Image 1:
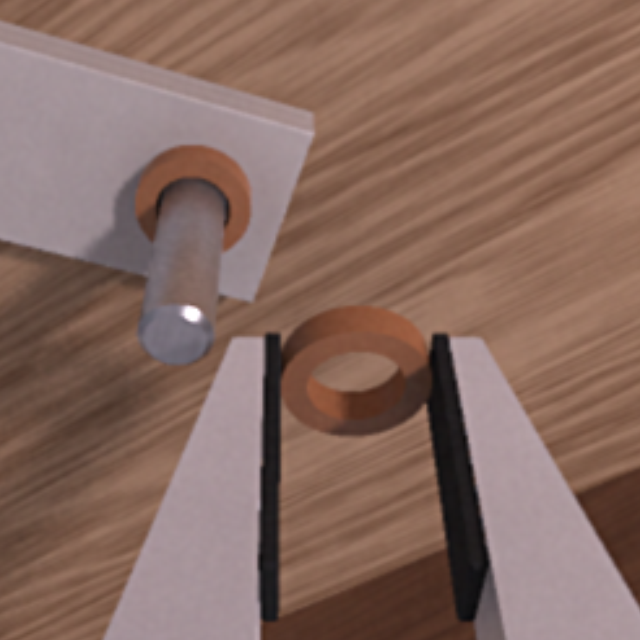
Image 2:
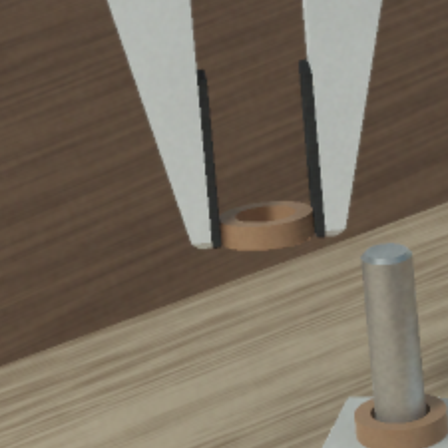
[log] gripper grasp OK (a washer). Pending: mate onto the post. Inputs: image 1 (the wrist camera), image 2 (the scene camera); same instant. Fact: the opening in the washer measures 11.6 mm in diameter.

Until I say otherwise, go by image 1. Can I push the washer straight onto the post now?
No. Tilt the washer's rear end 5° closer to the camera, pivoting on its leading end. Move the washer 22.2 mm left and 2.1 mm farther from the camera. Then push it straight on.
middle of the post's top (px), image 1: (175, 340)
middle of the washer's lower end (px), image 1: (353, 358)
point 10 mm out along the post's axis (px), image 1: (168, 391)
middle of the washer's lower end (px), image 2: (267, 238)
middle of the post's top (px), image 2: (386, 251)
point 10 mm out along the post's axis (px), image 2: (381, 201)
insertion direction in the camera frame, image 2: [0.09, 0.97, 0.22]
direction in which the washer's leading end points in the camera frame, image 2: [0.10, 0.99, 0.13]
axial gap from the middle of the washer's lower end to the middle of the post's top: 5.7 mm
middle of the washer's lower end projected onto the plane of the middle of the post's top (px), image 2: (270, 266)
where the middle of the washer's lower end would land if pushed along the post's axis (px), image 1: (350, 330)
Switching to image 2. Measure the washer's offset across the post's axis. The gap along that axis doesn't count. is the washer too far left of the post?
yes
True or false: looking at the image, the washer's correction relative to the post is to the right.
True
